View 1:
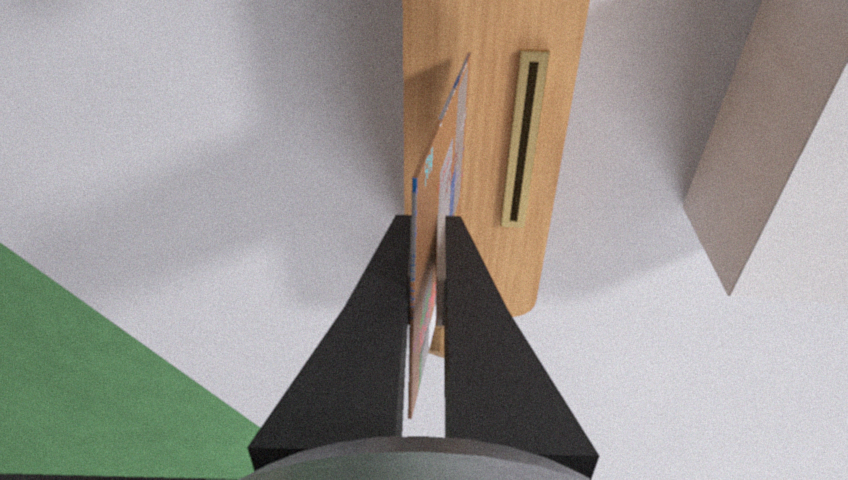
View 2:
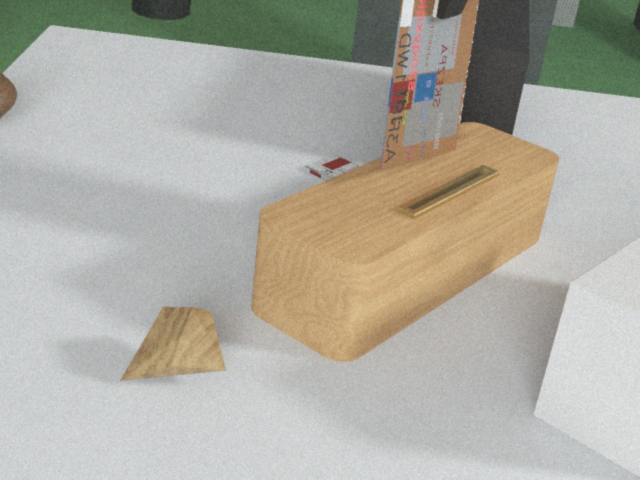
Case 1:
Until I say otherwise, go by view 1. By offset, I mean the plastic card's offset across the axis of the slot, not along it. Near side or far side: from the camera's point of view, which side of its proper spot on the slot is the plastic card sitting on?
Near side
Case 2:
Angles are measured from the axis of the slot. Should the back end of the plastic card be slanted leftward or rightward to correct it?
It should be slanted rightward.
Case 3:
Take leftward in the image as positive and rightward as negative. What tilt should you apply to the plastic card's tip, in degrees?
5°
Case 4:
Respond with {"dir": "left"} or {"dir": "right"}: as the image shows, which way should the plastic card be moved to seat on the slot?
{"dir": "right"}
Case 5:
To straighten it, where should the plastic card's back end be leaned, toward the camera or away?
It should be leaned away from the camera.
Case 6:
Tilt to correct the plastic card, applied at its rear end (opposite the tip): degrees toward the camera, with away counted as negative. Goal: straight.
-8°
